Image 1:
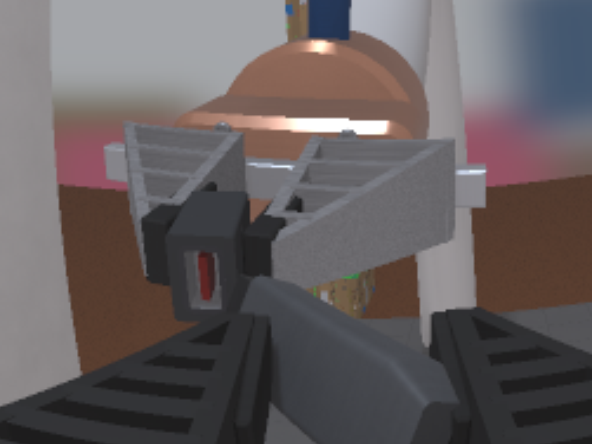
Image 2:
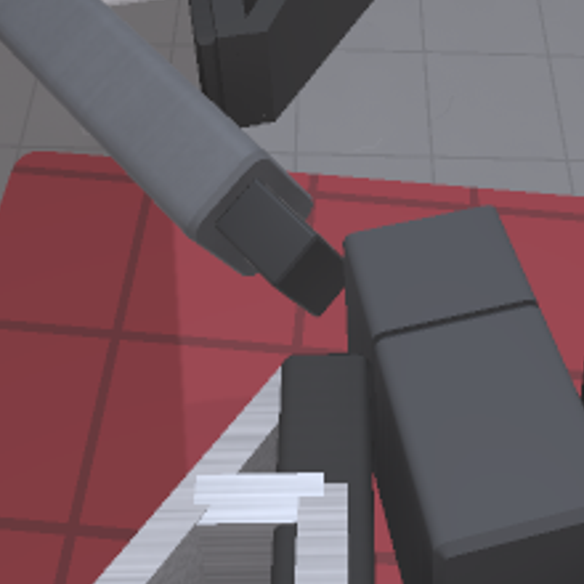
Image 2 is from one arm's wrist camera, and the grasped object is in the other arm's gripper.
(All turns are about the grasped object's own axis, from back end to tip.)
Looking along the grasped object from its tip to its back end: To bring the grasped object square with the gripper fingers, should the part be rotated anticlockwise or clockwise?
clockwise

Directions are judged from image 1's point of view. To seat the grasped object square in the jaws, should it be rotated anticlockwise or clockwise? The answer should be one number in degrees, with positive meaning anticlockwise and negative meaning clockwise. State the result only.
23.5

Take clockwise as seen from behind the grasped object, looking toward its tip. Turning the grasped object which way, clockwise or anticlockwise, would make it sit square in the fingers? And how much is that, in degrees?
anticlockwise, 23.5°

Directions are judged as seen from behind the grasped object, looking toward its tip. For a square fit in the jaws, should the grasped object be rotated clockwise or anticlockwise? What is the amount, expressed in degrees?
anticlockwise, 23.5°
